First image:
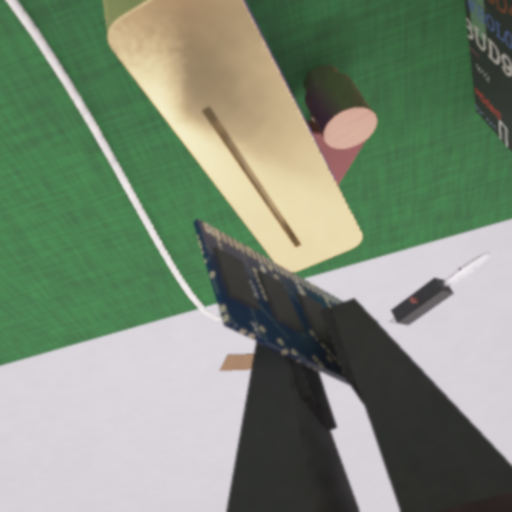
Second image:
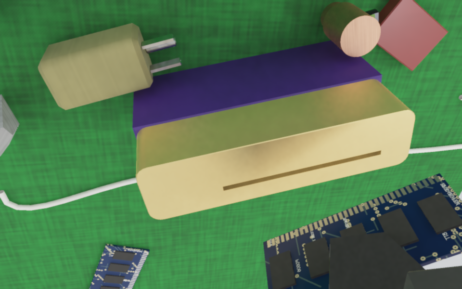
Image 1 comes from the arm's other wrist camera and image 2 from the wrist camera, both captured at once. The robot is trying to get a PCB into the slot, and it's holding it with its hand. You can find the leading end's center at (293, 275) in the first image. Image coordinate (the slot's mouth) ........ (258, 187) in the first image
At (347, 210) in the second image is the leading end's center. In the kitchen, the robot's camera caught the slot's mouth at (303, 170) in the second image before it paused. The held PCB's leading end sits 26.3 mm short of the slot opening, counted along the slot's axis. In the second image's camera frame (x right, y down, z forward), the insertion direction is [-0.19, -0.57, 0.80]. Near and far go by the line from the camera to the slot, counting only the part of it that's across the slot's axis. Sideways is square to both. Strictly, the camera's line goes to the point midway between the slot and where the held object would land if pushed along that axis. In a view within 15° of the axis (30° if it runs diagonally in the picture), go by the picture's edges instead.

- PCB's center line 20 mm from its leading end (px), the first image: (322, 335)
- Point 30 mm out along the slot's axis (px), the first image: (290, 272)
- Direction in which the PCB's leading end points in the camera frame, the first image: [-0.11, -0.54, 0.83]
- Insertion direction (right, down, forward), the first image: [-0.12, -0.69, 0.71]
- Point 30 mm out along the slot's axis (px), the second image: (330, 221)
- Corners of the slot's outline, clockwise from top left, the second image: (224, 186), (379, 150), (379, 154), (225, 190)
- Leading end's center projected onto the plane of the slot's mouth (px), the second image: (321, 167)
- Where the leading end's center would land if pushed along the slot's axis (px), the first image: (266, 202)
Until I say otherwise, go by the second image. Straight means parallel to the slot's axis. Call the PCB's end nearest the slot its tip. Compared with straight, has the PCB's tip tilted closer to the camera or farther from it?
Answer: Farther from the camera.
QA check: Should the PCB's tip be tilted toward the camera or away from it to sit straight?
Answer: The tip should be tilted 9° toward the camera.
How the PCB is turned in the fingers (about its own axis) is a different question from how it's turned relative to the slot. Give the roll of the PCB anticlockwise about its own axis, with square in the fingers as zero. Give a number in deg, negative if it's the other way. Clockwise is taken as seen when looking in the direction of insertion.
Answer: 21
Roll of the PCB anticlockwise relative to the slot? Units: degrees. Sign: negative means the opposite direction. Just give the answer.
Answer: 20
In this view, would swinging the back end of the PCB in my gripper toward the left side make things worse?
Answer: Yes
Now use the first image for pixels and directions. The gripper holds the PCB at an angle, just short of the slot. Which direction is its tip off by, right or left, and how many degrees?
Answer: Left, 4 degrees
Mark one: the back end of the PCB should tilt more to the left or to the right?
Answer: left
